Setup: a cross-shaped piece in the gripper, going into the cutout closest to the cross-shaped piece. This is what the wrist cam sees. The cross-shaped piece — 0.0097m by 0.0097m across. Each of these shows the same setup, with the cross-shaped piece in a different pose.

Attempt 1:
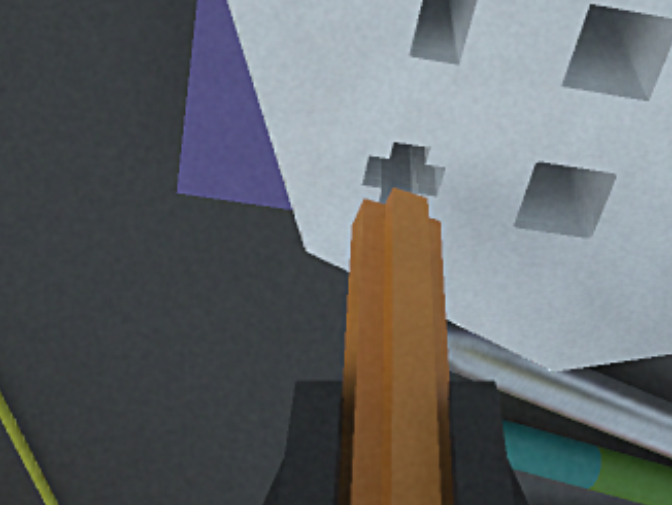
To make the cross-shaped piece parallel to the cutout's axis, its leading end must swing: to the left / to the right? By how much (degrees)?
Left, 2°
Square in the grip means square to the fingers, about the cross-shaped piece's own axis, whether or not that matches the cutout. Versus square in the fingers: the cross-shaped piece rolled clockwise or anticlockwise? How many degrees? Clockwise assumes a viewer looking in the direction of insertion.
Clockwise, 20°
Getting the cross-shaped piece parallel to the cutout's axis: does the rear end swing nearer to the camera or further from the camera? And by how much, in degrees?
0°
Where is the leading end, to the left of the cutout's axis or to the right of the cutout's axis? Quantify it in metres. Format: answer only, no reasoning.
Left, 0.0013 m
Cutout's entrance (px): [403, 176]

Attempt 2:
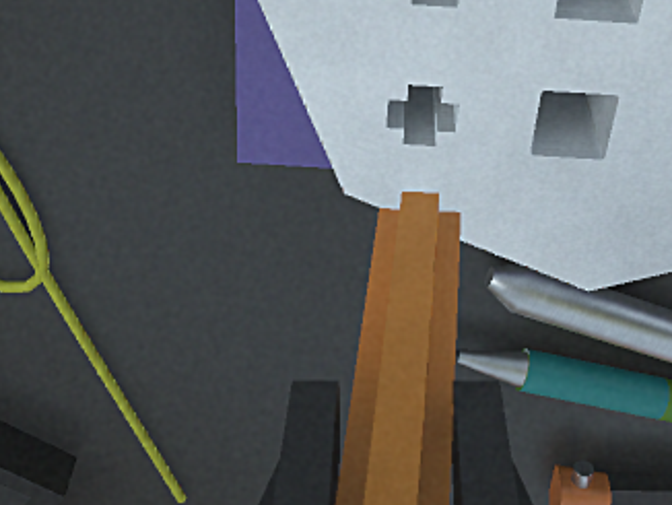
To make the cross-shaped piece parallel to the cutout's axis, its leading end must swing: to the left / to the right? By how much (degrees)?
Left, 4°
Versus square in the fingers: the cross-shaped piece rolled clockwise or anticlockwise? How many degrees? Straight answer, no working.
0°
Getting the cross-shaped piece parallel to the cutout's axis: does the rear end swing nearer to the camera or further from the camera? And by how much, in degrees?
Further, 1°
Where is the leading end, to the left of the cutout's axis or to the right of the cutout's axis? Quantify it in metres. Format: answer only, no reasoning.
Left, 0.0008 m
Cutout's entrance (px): [422, 116]

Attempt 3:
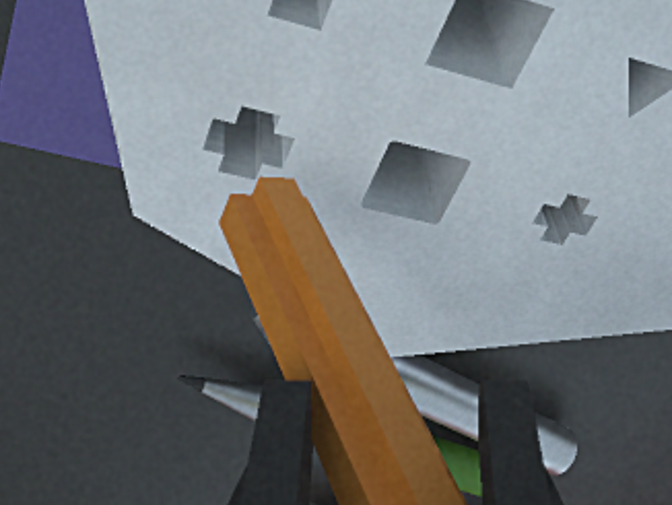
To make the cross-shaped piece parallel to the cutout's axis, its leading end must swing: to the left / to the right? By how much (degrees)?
Right, 17°
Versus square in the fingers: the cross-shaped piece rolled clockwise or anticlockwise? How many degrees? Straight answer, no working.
Clockwise, 25°
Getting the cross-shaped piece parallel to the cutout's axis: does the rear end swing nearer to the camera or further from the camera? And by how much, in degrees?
Nearer, 5°
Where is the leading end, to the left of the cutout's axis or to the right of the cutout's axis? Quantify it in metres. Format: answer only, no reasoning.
Right, 0.0016 m
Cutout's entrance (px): [248, 144]

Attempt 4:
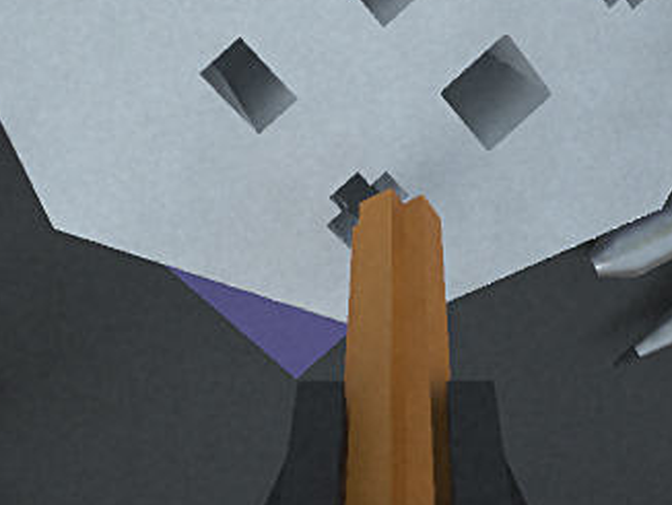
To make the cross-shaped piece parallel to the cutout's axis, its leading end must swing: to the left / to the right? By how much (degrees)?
Left, 18°
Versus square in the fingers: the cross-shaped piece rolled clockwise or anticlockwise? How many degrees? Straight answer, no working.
Anticlockwise, 31°
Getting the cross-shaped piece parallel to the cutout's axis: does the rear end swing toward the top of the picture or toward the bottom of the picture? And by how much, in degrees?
Up, 13°
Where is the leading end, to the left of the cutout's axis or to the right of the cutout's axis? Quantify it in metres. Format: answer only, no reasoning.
Right, 0.0014 m
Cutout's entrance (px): [367, 210]
